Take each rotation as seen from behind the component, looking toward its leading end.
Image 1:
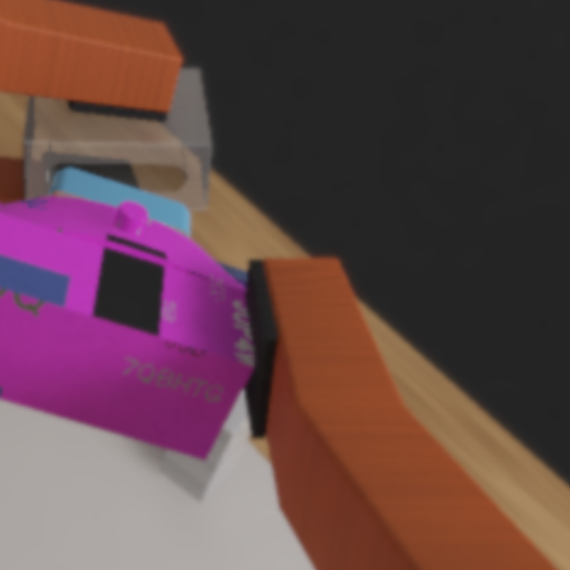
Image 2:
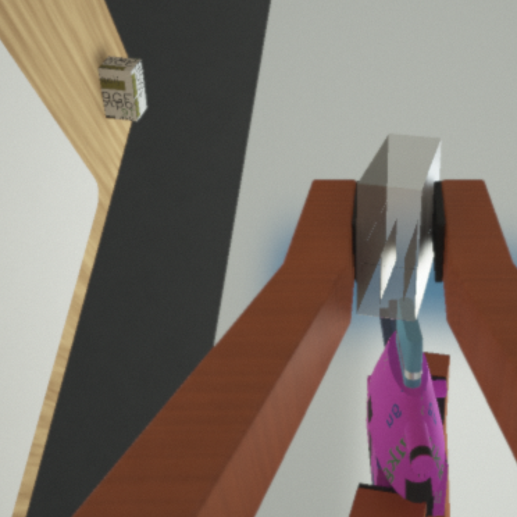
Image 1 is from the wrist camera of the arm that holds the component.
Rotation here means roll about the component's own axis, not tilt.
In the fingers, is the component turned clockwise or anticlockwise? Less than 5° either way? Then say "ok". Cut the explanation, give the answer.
Clockwise
